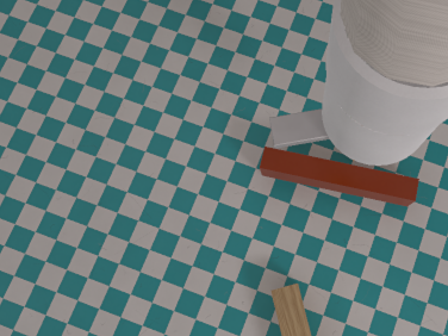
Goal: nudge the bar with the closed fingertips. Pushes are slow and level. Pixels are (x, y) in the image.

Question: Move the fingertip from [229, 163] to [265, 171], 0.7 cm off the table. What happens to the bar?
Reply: It slides along with almost no turn.
